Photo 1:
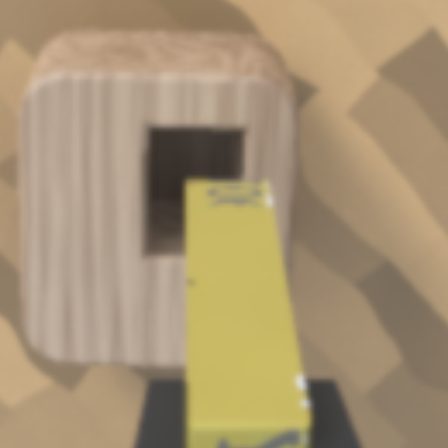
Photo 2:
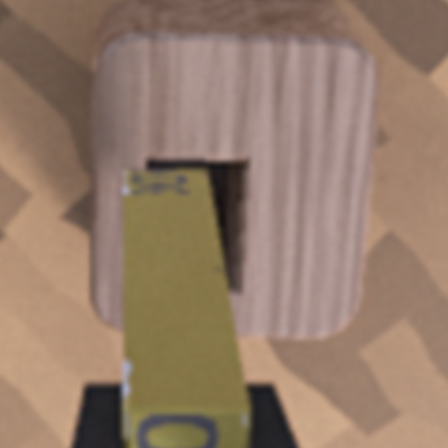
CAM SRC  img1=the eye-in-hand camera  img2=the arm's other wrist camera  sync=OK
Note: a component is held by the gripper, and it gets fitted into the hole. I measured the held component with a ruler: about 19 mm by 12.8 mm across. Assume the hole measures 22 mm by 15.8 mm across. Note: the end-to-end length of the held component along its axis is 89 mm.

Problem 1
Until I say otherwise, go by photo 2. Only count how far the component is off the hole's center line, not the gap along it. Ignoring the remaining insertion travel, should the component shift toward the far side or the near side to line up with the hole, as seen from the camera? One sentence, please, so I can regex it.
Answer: It should shift toward the far side.
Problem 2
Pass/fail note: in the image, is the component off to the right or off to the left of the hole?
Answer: Off to the left
